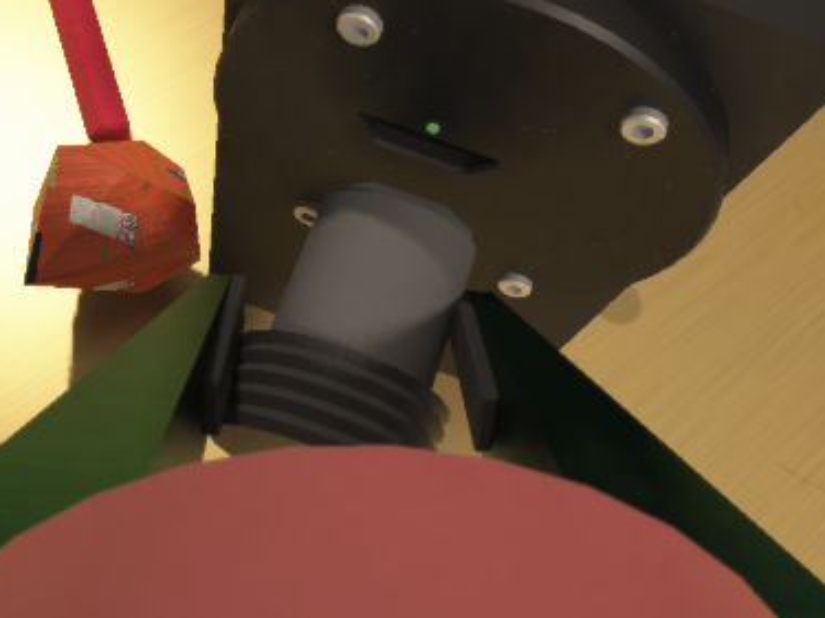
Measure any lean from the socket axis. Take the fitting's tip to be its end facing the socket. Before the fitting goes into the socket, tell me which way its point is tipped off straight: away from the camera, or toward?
Toward

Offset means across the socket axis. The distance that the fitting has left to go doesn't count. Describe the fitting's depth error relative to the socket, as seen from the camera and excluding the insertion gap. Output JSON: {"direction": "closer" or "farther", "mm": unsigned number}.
{"direction": "farther", "mm": 8}

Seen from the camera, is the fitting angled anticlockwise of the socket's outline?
Yes

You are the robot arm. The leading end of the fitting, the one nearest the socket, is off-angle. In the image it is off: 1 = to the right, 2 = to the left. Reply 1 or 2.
1
